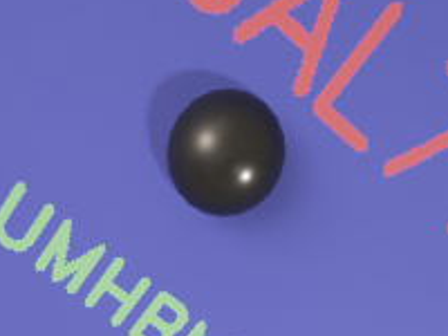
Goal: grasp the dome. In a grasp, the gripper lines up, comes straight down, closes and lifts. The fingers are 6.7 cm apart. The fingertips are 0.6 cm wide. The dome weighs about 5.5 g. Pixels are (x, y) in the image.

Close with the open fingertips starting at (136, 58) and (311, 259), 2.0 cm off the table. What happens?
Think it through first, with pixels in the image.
Way in: clear.
Between the pads: nothing. They close 0.3 cm short of it.
Answer: The fingers miss it, and close on air.
